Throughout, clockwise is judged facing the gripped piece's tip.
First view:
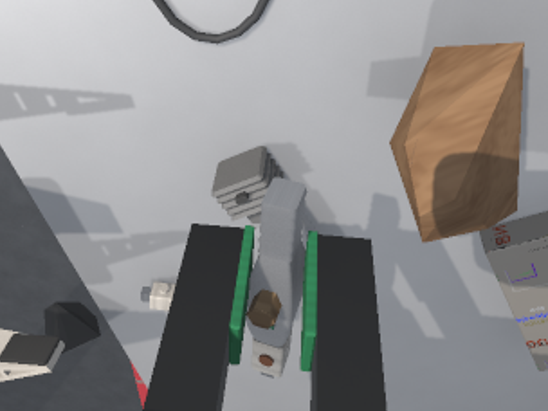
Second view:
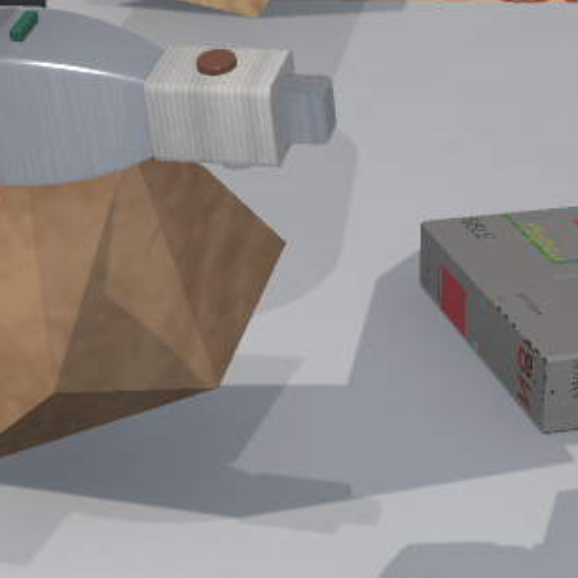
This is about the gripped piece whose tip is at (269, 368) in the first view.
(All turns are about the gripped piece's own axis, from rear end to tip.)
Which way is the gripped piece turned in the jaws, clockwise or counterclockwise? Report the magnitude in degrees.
counterclockwise, 13.9°
